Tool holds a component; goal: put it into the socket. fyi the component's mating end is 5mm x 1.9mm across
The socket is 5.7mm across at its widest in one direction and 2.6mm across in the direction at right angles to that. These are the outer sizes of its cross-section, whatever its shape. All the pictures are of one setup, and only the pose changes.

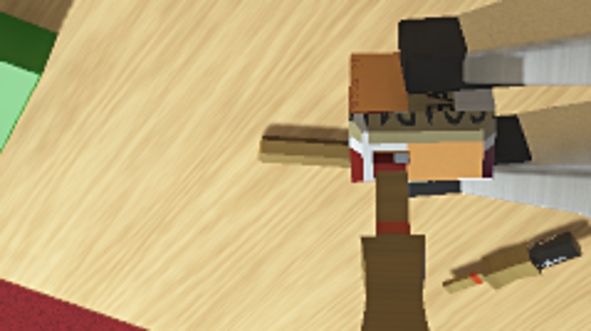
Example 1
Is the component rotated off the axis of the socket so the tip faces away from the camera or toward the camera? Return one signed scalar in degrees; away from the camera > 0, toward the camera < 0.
0
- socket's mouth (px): (391, 157)

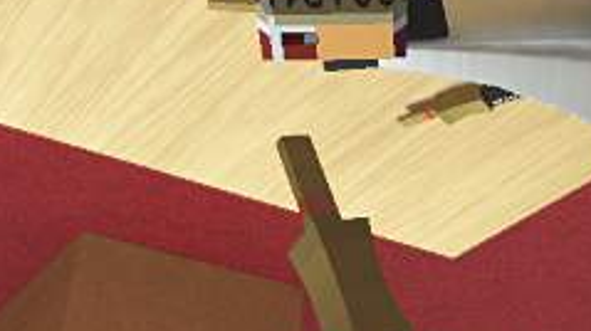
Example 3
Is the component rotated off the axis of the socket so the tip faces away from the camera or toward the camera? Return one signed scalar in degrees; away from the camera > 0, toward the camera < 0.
-5
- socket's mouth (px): (299, 38)

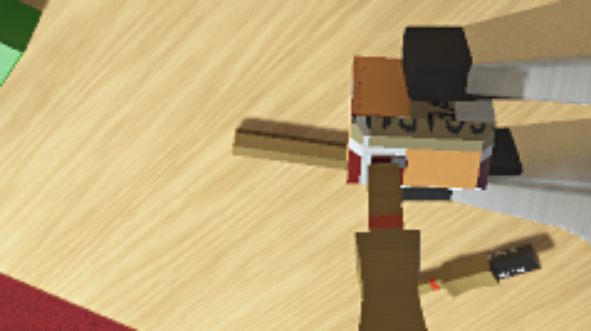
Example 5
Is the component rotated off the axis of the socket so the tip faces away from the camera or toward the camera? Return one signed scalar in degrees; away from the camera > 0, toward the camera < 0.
-3
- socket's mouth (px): (389, 161)

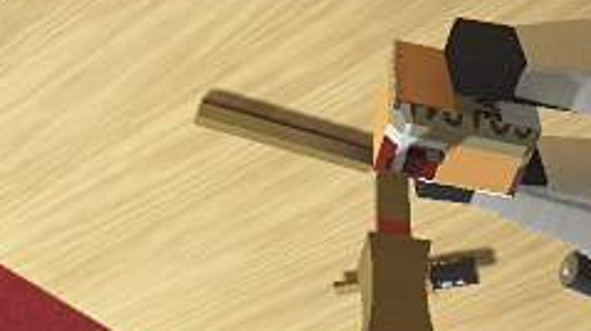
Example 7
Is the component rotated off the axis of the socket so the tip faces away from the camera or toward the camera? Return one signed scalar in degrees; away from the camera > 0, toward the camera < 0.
0
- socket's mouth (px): (425, 154)

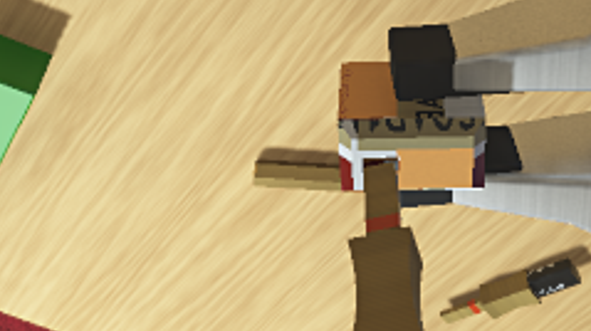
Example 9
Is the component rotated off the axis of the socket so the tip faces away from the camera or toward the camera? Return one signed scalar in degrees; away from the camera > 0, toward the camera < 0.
-5
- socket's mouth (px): (380, 164)

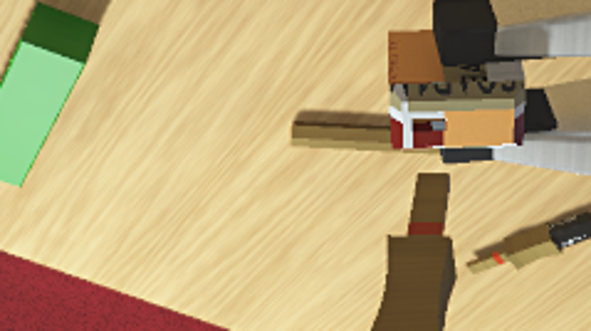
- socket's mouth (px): (428, 125)

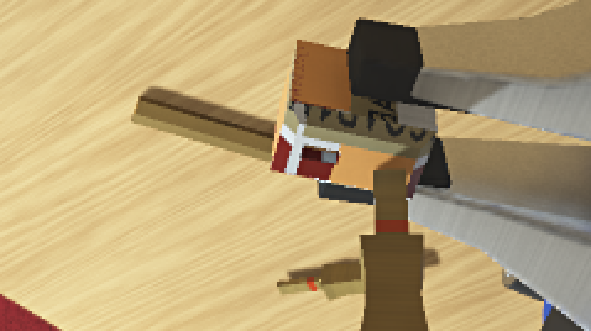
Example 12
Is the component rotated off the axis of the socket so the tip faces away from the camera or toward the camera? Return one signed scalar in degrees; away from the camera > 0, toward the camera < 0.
0
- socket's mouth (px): (320, 154)
